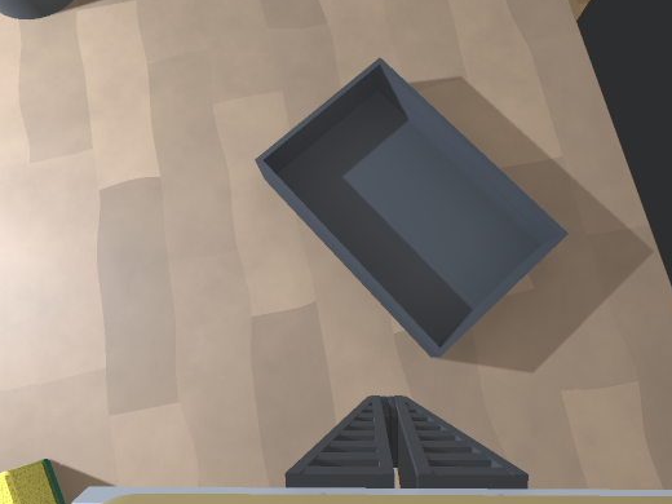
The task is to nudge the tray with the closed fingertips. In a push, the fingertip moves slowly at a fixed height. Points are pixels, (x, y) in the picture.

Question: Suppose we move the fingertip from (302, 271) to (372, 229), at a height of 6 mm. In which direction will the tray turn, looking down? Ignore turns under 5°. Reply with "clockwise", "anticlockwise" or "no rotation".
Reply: no rotation
